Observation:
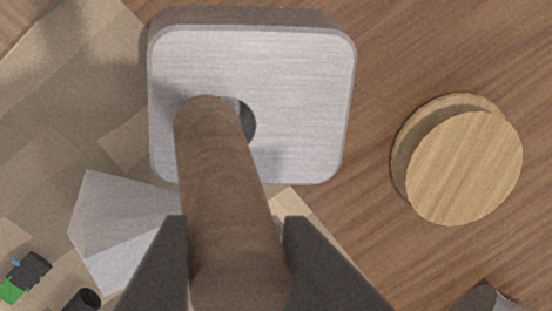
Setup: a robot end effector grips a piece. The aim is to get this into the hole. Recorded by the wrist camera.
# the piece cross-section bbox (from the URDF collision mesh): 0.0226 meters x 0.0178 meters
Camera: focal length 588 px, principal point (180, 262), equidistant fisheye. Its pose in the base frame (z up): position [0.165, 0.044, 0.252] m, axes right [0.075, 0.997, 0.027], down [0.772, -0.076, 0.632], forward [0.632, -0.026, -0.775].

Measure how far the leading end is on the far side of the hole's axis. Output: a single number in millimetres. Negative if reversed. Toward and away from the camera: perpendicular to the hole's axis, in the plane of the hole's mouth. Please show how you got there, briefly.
Leading end at (206, 127), hole at (222, 127)
Gap along the axis ≈ 3.0 mm
Pushed straight in, it lands at (205, 123)
Its miss has a component of 6.3 px closer to the camera
Scale that way ≈ 2.61 px/mm
Offset = 6.3 / 2.61 = 2.4 mm
=> -2.4
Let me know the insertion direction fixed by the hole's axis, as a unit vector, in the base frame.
[0.00, 0.00, -1.00]
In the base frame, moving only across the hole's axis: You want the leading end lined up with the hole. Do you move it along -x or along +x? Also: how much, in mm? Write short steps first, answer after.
Move right ≈ 5.6 mm, along [-0.11, 0.99, 0.00]
Move farther from the camera ≈ 2.4 mm, along [0.99, 0.11, 0.00]
x: 5.6 × -0.11 + 2.4 × 0.99 = 1.8 mm
=> +x, 1.8 mm
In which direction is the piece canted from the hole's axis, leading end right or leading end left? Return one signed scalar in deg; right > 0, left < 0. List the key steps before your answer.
Leading end at (206, 127)
50 mm back along its center line: (223, 205)
If it were straight, that would be at (218, 210)
The difference has a component of 6.0 px right
At about 3.78 px/mm, that's 6.0 / 3.78 = 1.6 mm
Its tail end leans asin(1.6 / 50) = 2° that way, so its leading end points left
=> -2
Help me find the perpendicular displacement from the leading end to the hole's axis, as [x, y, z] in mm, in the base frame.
[1.8, 5.8, 0.0]
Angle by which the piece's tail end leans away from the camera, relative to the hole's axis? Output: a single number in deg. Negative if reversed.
-1
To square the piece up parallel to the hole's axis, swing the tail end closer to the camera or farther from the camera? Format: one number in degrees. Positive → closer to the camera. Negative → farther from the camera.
-1
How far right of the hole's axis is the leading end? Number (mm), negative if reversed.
-5.6
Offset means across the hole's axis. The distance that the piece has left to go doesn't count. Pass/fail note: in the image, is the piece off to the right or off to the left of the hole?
Off to the left
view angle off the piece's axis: 25°
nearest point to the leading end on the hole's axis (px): (223, 130)
